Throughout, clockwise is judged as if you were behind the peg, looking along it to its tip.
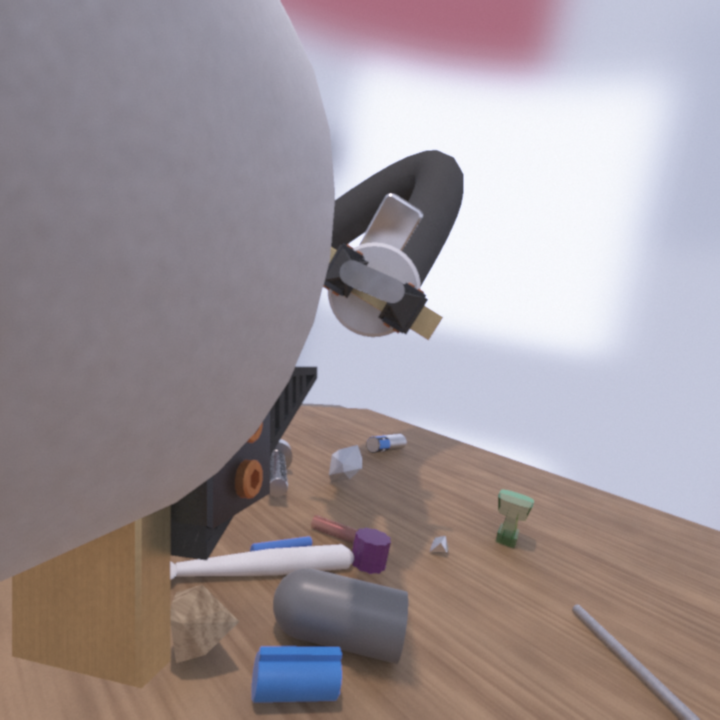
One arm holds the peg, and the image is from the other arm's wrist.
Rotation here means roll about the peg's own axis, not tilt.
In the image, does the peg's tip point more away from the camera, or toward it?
toward

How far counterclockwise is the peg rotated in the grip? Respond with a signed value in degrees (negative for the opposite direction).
-8
